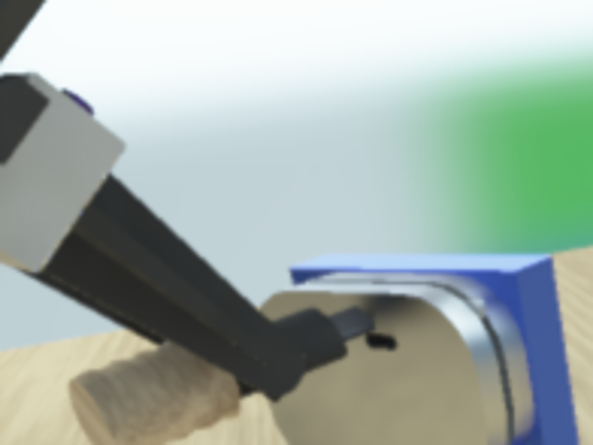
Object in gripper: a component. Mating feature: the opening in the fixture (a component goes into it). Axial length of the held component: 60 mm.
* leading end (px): (365, 317)
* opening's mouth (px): (380, 341)
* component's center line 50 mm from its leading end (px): (143, 402)
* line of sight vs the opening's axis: 48°
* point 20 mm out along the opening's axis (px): (312, 370)
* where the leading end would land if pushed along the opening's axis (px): (369, 316)
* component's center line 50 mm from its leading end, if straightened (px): (172, 393)

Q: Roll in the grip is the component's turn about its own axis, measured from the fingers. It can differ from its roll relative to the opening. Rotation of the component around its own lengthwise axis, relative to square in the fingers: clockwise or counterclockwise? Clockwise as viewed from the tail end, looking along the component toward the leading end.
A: clockwise

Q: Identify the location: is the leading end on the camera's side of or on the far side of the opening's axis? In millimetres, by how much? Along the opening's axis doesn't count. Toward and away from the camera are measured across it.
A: far side, 0.2 mm

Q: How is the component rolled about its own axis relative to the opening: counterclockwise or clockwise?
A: clockwise

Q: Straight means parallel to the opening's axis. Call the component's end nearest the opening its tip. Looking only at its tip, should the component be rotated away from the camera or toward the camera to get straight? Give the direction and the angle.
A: Away from the camera, 14°

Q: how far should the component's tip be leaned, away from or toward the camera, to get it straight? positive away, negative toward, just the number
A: +14°
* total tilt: 14°
